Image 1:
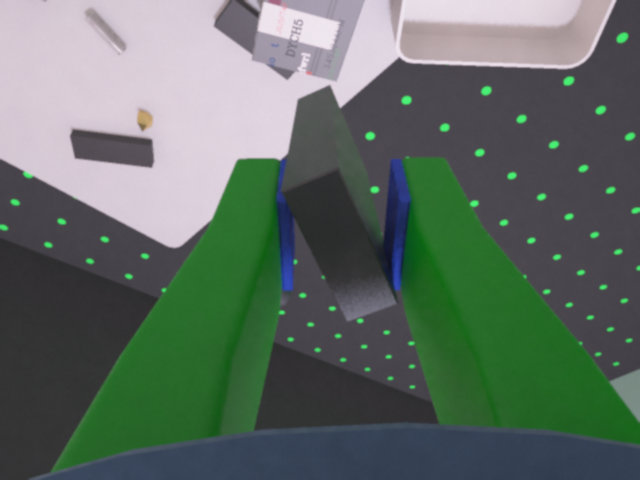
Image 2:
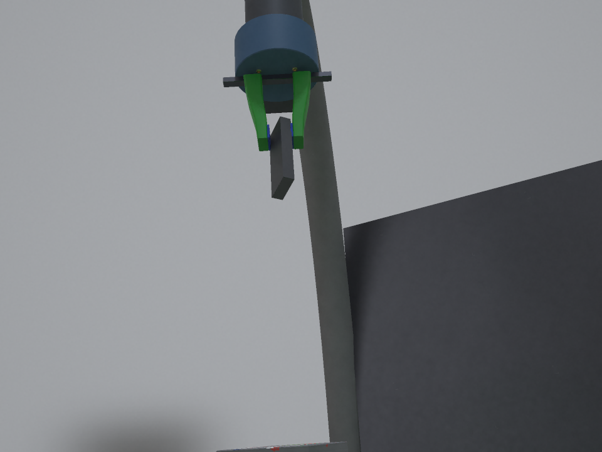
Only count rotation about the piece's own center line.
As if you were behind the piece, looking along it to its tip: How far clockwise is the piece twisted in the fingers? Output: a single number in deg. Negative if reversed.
-23
